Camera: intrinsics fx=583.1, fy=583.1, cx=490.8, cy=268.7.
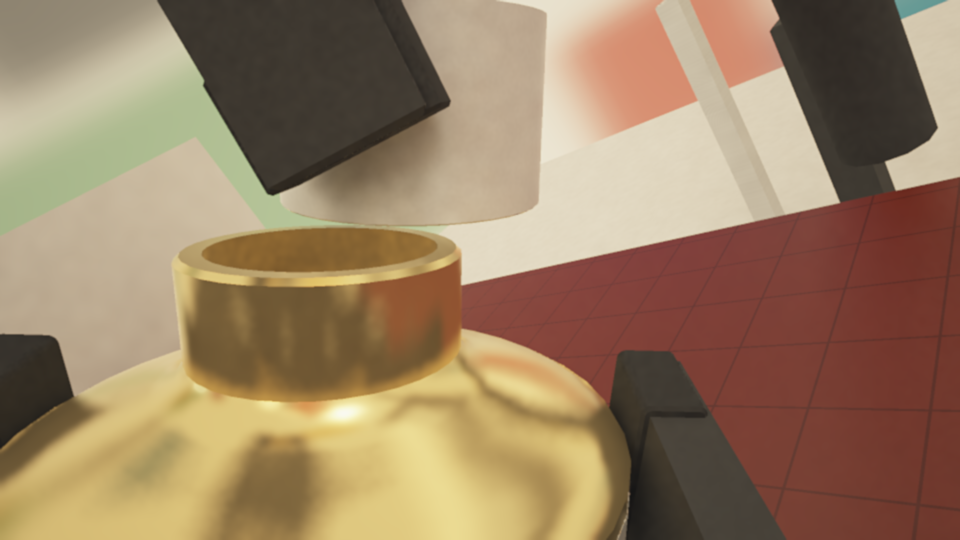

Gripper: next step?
Tilt the gripped lid's back end 4 degrees away from the camera, pivoting on its leading end. Move the gripped lid 14 mm left and 21 mm towards the camera. Then push it straight on.
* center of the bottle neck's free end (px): (325, 245)
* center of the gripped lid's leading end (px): (413, 197)
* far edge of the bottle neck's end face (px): (333, 225)
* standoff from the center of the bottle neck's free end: 4 mm
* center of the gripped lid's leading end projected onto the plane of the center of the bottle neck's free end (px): (413, 221)
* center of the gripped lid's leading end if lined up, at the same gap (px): (324, 216)
